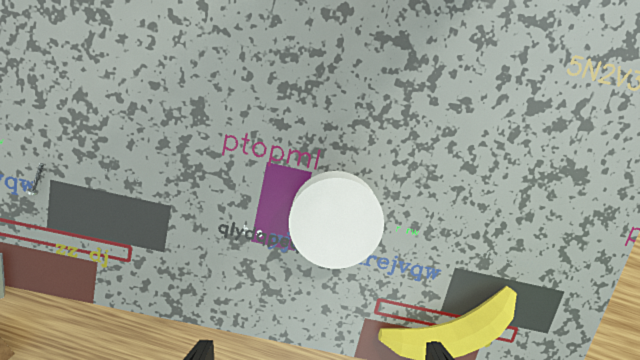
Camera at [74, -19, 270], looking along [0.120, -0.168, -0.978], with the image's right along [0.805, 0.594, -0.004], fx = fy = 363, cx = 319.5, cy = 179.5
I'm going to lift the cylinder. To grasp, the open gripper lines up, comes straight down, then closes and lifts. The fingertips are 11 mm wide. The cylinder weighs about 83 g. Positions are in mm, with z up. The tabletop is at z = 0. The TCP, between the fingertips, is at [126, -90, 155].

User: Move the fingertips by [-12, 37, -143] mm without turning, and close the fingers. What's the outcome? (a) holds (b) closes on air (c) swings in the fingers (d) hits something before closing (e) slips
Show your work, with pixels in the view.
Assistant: Open fingertips: [285, 176] and [390, 176]
Their height above the table: 12 mm
Way in: clear.
The fingers overlap it by 14 mm from their tips.
They meet a corner or a slope.
That's too steep for friction to hold.
Answer: e
